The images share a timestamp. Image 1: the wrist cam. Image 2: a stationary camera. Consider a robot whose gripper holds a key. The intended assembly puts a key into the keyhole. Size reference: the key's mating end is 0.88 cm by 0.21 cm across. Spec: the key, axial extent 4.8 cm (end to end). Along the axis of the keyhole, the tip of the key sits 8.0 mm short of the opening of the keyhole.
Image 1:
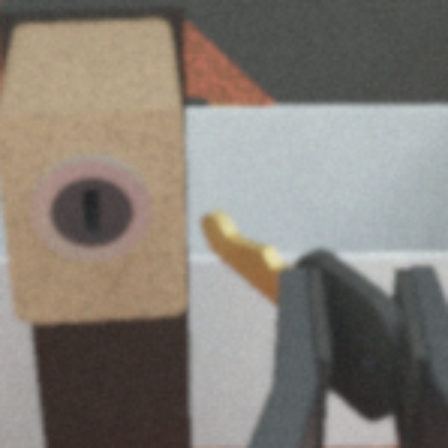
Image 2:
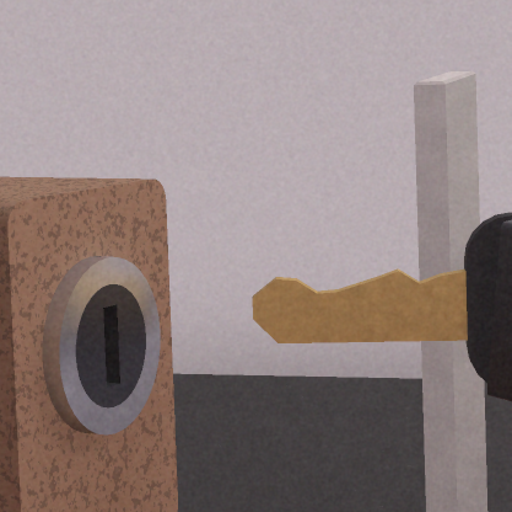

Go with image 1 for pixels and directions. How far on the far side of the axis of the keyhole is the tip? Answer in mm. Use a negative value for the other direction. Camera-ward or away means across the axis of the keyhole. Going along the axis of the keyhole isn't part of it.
-2
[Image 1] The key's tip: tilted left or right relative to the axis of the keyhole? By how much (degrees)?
29 deg left
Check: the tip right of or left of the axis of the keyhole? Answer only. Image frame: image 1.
Right
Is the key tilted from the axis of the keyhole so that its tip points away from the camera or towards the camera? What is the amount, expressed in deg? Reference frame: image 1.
1 deg towards
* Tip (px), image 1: (205, 220)
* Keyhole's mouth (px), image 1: (91, 212)
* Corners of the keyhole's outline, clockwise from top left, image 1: (81, 190), (98, 189), (101, 235), (85, 235)
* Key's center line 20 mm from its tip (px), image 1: (275, 277)
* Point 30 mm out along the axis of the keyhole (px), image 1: (88, 318)
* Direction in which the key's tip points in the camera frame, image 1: [-0.56, -0.39, 0.73]
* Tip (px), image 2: (252, 307)
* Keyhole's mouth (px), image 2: (111, 345)
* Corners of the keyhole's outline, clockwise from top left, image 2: (103, 307), (116, 304), (119, 383), (106, 387)
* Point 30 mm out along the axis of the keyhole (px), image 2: (335, 363)
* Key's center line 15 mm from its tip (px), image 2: (375, 305)
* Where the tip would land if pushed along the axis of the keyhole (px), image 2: (198, 304)
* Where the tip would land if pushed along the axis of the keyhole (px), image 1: (201, 196)
